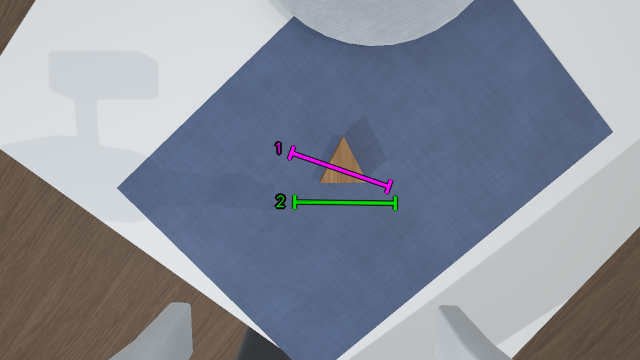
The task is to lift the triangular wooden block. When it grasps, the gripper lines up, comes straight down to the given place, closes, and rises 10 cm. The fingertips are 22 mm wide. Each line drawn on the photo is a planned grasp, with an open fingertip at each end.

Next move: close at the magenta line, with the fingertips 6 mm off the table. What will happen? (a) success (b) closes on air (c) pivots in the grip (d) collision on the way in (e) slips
a

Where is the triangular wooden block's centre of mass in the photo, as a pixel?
(342, 166)
